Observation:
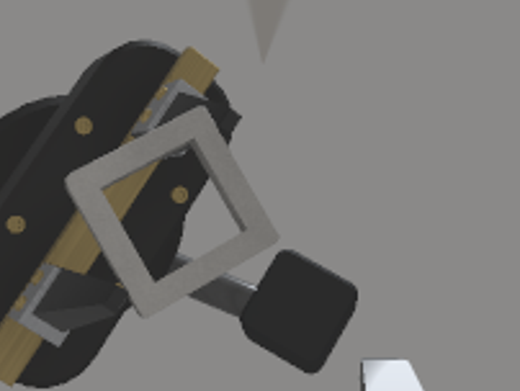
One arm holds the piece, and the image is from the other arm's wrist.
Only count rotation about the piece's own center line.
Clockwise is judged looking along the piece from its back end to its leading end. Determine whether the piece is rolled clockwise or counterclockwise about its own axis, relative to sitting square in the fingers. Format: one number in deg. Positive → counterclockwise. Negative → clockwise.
28.0

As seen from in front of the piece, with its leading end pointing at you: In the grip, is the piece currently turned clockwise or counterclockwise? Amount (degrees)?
28.0° clockwise

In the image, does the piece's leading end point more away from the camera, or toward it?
Toward
